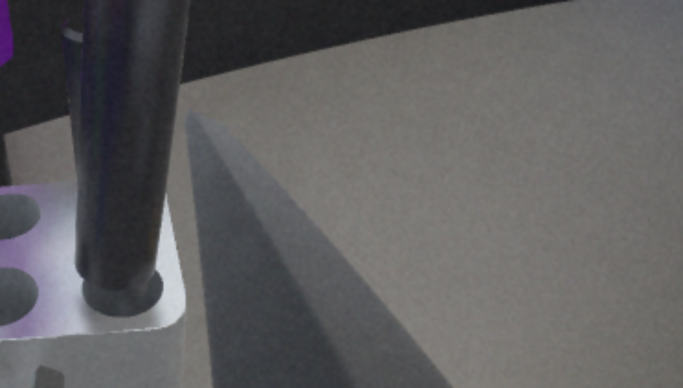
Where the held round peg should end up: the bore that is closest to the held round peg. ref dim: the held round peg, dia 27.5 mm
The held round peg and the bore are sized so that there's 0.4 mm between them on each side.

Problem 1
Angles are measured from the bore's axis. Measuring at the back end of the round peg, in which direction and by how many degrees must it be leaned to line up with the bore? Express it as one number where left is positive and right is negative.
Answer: +7°
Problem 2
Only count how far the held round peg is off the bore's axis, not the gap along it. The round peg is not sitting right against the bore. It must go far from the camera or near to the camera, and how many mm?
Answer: Near to the camera, by 2.8 mm.
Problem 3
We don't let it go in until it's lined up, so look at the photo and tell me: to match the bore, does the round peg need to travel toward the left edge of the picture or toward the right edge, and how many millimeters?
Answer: Toward the right edge, 2.2 mm
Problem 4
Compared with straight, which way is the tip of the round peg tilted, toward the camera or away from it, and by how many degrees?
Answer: Toward the camera, 3°
